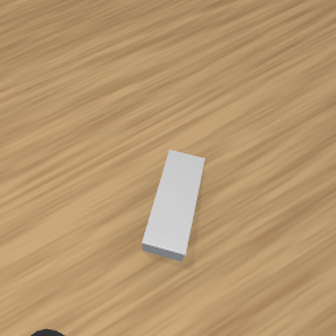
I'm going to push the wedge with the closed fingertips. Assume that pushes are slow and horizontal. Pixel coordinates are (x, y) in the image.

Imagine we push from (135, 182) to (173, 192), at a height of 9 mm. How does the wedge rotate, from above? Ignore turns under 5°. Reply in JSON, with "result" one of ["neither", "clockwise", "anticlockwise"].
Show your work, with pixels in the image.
In the image, it goes mostly right.
The center of mass is at (172, 213).
The push's line passes above the center of mass.
Pushing right, above the center of mass, turns it clockwise.
Answer: {"result": "clockwise"}
